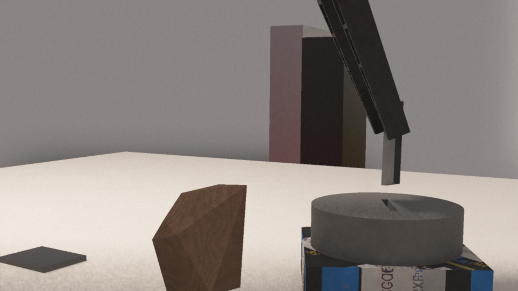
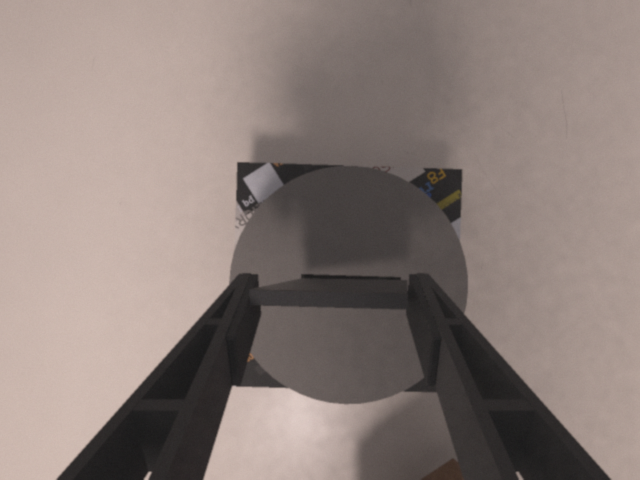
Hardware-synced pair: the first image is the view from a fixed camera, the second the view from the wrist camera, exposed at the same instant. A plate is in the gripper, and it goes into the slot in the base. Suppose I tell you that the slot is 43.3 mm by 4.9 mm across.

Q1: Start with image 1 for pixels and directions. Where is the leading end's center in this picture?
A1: [390, 184]

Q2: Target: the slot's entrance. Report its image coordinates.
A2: [389, 204]

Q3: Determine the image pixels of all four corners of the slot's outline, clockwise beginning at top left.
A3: [380, 199], [387, 199], [398, 211], [390, 210]

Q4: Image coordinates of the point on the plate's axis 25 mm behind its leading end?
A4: [391, 148]

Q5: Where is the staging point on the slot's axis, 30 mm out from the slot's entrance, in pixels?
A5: [390, 162]

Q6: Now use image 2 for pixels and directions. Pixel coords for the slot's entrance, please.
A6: [350, 281]

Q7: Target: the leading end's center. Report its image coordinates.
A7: [352, 284]

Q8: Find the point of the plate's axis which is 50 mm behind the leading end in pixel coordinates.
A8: [329, 297]

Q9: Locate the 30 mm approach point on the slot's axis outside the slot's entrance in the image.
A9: [354, 290]

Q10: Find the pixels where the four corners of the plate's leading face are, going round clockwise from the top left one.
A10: [300, 278], [407, 280], [407, 291], [300, 289]

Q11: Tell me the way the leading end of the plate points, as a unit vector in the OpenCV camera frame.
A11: [0.18, 0.04, 0.98]

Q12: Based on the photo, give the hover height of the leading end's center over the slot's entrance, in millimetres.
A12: 14 mm

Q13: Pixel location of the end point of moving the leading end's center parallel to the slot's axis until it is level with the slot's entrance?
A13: [351, 280]

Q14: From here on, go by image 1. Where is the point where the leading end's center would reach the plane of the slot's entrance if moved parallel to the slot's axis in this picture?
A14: [389, 204]

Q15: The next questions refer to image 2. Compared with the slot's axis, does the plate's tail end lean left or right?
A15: left

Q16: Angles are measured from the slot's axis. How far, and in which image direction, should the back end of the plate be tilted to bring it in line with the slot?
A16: 10° to the right

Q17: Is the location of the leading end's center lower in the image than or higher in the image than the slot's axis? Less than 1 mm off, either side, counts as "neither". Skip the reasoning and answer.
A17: neither

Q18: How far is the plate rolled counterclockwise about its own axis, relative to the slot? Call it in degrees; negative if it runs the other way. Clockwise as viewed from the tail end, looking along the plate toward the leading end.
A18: 2

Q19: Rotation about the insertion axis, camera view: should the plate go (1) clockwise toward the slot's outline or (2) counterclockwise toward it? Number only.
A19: 1
